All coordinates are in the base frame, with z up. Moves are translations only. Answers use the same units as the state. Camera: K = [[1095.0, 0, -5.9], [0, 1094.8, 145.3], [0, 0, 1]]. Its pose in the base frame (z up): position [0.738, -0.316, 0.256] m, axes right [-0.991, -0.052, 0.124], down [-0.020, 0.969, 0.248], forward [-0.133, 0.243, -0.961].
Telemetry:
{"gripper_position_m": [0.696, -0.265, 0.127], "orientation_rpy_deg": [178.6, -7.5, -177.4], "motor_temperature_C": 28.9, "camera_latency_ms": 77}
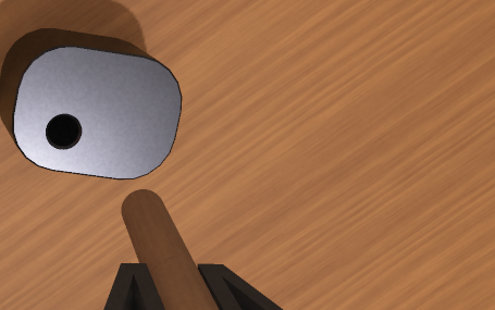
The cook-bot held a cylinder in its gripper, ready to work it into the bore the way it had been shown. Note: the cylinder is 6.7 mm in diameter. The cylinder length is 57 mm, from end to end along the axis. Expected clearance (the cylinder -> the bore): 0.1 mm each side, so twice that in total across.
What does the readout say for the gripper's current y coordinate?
-0.265 m

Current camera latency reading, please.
77 ms

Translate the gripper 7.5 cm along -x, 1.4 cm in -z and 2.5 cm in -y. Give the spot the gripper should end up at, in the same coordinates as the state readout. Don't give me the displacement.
[0.621, -0.290, 0.113]
